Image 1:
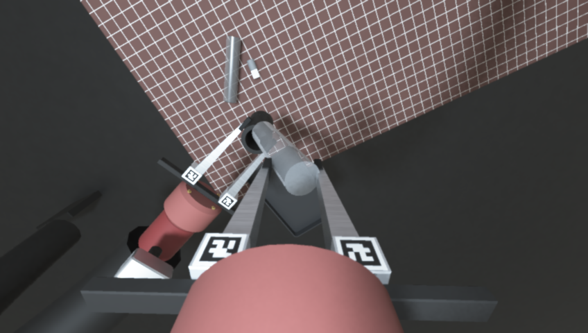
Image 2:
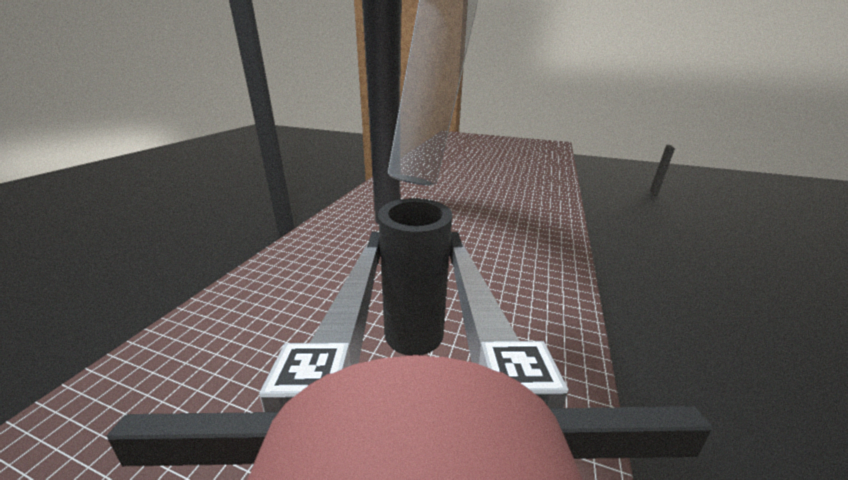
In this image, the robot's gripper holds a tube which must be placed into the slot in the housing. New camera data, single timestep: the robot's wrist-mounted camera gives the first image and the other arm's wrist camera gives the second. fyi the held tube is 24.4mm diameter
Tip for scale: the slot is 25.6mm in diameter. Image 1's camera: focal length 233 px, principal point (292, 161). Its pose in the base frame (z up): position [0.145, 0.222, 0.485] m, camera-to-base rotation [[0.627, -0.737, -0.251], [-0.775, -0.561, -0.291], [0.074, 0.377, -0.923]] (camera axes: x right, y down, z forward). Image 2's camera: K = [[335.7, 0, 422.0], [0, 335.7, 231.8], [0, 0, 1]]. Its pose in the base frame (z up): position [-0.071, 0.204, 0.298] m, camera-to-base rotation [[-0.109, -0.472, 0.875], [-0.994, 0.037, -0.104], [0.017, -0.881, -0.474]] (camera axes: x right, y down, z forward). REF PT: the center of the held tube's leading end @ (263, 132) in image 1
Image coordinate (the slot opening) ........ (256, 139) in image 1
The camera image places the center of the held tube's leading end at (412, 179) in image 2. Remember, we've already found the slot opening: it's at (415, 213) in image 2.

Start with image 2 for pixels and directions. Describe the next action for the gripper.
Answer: Swing the tube's rear end 11° to the left and 12° nearer to the camera, pivoting on its tip. Move the tube 0.2 cm to the right and 1.5 cm nearer to the camera. Then push it straight in.

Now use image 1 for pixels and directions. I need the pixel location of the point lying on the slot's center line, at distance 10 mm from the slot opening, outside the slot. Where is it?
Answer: (255, 142)

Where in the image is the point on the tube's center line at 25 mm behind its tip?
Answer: (269, 139)

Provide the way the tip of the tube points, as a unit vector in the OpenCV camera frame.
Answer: [-0.33, -0.37, 0.87]

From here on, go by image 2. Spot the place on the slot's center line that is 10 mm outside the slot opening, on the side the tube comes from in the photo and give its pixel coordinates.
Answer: (415, 193)

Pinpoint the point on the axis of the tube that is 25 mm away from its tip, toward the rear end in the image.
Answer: (422, 127)

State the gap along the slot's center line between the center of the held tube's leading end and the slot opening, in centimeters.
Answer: 1.1

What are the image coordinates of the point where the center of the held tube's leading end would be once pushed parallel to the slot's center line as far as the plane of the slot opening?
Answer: (411, 200)

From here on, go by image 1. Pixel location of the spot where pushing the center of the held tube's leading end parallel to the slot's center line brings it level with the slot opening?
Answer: (264, 129)

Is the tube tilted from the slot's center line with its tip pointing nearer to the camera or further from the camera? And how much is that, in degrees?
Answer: 5° further

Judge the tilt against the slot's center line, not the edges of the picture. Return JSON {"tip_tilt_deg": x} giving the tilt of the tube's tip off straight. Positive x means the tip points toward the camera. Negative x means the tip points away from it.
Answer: {"tip_tilt_deg": -5}

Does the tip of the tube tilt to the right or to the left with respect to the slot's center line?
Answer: Left

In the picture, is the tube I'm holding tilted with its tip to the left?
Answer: Yes
